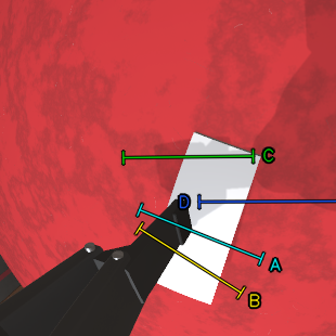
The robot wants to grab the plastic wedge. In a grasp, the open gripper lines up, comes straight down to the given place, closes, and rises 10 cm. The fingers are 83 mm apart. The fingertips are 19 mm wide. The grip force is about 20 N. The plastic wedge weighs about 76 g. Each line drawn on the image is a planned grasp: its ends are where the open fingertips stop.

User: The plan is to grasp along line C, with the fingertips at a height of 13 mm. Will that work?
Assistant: No
